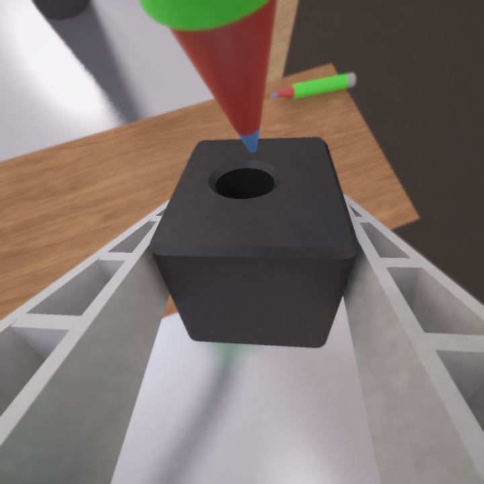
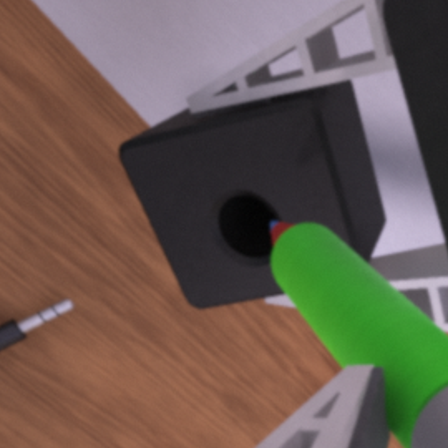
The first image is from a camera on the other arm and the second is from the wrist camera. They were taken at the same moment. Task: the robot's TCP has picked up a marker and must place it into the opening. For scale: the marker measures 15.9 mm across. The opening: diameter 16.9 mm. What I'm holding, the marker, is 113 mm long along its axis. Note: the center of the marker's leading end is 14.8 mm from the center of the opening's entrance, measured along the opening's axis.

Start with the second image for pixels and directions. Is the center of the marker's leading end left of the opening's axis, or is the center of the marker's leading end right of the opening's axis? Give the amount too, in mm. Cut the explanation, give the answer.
right, 13 mm

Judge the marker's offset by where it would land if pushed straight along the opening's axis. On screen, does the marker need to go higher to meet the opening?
No

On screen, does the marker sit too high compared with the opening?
Yes

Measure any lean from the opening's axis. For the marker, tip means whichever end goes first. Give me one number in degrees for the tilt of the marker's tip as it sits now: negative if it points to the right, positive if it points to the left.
+30°

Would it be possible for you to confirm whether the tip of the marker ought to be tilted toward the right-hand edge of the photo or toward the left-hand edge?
It ought to be tilted toward the right-hand edge.

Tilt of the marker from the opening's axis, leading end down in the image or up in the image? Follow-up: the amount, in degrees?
down, 2°

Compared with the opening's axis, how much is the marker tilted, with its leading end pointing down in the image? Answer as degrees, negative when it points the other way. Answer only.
2

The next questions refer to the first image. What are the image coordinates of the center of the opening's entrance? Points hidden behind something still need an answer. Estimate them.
[244, 177]

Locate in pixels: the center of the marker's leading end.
[252, 149]

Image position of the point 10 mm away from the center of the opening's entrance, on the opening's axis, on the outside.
[242, 143]

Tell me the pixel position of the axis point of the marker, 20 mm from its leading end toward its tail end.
[232, 58]

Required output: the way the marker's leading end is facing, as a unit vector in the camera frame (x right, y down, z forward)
[0.17, 0.26, 0.95]

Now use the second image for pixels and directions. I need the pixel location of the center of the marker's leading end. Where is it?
[273, 224]

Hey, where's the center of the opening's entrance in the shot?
[247, 229]

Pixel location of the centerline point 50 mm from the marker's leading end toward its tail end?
[339, 295]

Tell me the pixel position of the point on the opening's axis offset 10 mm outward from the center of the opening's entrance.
[235, 242]

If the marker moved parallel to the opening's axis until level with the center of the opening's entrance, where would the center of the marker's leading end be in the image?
[289, 205]

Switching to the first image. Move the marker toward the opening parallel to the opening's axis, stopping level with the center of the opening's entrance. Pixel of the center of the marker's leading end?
[255, 207]

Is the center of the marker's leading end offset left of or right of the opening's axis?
right

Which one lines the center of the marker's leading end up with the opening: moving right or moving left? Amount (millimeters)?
left, 2 mm
